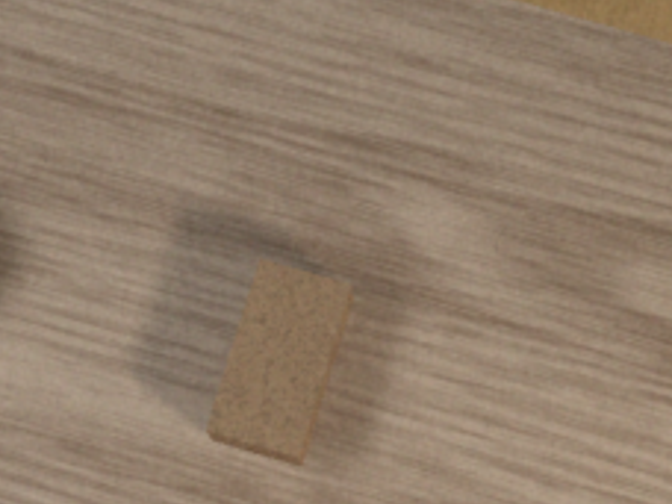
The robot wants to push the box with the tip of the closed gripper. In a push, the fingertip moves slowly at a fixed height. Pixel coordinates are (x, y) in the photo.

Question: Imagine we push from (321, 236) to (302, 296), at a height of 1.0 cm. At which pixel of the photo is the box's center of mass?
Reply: (281, 363)

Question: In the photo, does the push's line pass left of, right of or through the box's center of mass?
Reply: Through it

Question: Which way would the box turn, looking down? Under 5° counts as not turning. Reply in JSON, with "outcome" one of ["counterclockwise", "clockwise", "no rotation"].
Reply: {"outcome": "no rotation"}
